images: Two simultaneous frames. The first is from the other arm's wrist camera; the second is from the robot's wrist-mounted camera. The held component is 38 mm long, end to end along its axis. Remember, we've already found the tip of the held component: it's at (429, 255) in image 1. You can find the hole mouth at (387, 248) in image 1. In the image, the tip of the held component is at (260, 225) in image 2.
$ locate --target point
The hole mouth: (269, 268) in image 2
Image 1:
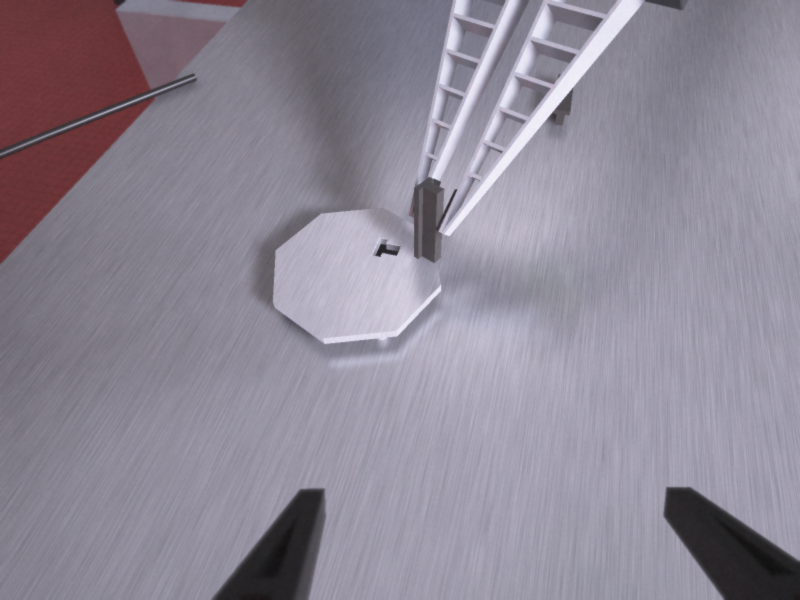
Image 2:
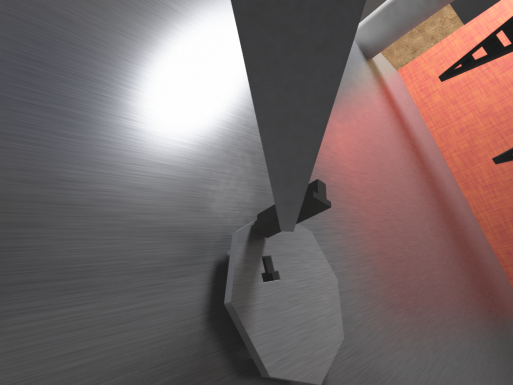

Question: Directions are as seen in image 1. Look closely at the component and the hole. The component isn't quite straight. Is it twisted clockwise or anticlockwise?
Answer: clockwise

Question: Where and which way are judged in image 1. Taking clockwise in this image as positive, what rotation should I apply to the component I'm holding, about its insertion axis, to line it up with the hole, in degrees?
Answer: -24°

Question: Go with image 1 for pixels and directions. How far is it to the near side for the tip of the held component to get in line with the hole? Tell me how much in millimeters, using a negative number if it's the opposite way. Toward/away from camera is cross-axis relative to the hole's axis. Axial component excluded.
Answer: -6.3

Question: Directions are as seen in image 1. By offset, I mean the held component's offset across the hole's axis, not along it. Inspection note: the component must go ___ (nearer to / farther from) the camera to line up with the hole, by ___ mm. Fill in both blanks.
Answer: Farther from, 6.3 mm

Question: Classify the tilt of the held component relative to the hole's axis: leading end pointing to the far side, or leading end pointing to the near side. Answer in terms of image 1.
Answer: near side
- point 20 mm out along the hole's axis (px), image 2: (303, 255)
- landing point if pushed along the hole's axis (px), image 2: (259, 225)
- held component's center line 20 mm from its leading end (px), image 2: (289, 209)
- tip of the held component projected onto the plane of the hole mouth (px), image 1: (429, 256)

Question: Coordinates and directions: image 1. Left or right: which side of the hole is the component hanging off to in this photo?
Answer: right

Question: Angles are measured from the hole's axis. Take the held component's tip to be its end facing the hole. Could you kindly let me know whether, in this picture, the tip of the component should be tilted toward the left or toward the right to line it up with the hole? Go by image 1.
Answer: The tip should be tilted toward the right.

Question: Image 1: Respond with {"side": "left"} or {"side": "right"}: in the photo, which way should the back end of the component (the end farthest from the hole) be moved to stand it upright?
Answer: {"side": "left"}
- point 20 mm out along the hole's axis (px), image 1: (384, 217)
